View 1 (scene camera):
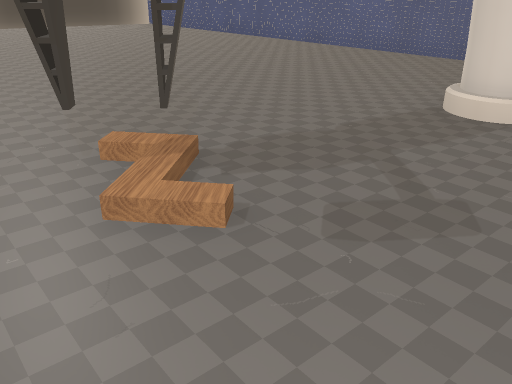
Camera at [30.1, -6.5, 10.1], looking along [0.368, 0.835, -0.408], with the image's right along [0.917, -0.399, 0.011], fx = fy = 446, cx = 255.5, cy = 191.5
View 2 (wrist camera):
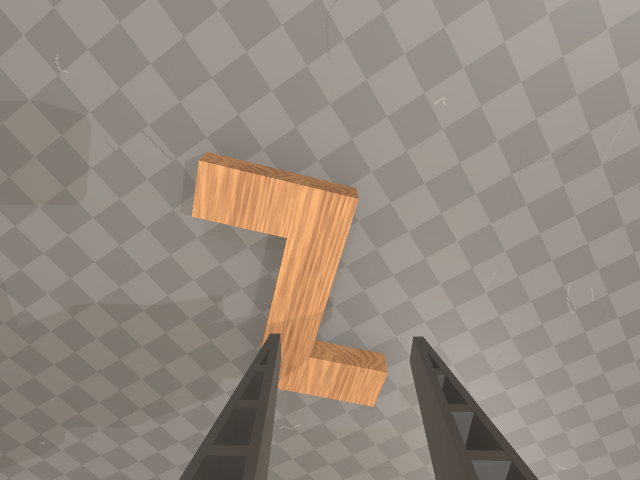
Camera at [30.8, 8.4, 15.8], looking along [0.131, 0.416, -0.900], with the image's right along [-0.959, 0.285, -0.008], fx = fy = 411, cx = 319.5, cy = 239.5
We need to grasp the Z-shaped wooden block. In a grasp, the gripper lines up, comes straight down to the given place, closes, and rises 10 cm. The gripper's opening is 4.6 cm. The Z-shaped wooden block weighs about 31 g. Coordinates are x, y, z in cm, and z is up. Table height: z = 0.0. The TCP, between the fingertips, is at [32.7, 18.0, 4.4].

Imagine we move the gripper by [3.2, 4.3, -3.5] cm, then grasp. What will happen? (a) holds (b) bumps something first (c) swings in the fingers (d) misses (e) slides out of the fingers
b

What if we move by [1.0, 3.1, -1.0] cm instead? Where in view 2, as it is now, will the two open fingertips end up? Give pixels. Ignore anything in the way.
[284, 393] and [396, 395]

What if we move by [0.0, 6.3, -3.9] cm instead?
[328, 390] and [420, 392]

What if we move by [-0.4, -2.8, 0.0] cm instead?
[266, 278] and [408, 281]

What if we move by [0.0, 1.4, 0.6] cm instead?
[292, 387] and [422, 390]
